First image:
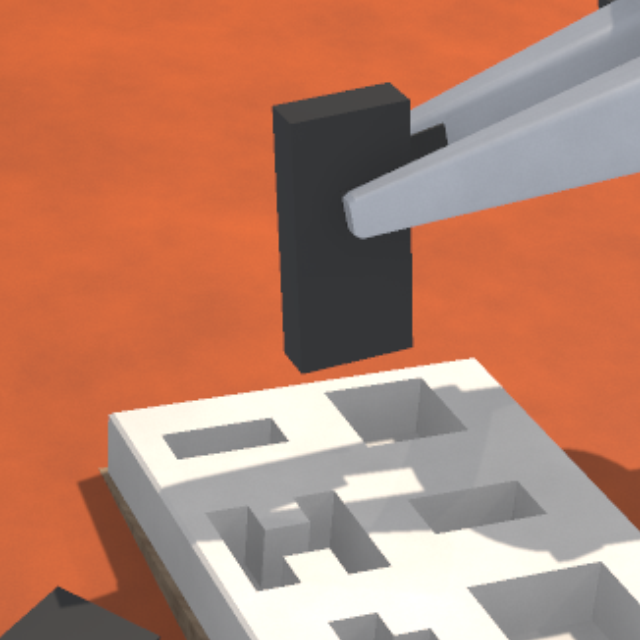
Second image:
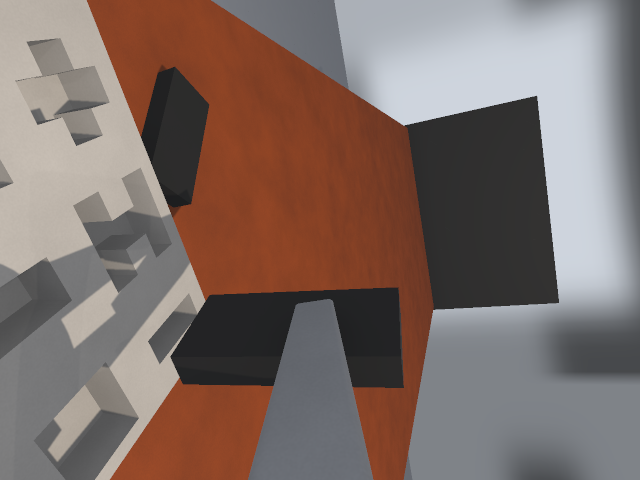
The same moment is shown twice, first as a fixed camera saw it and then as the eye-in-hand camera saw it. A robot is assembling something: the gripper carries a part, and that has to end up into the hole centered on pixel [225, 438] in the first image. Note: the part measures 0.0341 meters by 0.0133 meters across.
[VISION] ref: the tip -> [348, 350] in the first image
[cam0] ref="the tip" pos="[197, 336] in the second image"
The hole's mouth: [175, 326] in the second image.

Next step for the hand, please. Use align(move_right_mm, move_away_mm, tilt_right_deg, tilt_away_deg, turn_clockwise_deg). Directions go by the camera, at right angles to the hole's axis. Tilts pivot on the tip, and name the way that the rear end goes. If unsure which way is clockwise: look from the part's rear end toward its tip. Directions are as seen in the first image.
align(-34.0, 8.5, 6, 1, 0)
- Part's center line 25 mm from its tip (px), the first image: [346, 272]
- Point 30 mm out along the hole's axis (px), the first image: [230, 350]
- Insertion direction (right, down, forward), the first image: [-0.05, 0.86, 0.51]
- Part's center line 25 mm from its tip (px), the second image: [258, 335]
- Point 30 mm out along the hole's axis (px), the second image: [228, 329]
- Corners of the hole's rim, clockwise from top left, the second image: [188, 292], [197, 314], [159, 364], [147, 341]
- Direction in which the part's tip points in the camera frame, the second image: [-0.97, 0.07, 0.23]
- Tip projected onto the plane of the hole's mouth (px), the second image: [120, 332]
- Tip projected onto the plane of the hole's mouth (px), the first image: [339, 461]
